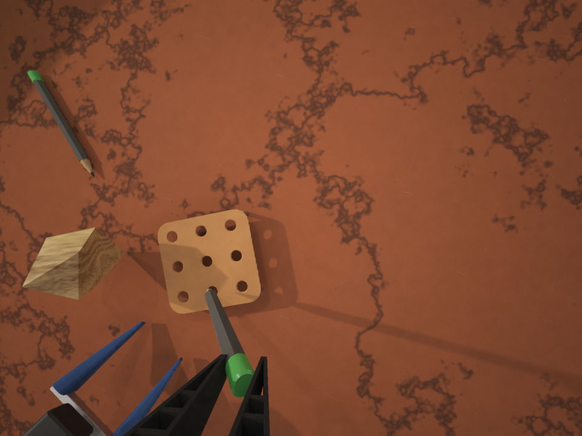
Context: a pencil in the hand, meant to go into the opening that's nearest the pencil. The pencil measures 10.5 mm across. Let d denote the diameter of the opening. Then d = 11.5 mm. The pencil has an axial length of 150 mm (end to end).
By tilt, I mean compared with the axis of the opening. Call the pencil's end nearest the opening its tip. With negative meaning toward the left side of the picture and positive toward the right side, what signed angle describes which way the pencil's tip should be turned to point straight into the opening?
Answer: +30°

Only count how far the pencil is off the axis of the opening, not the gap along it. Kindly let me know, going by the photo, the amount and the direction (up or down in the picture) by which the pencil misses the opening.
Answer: Up, 7.5 mm
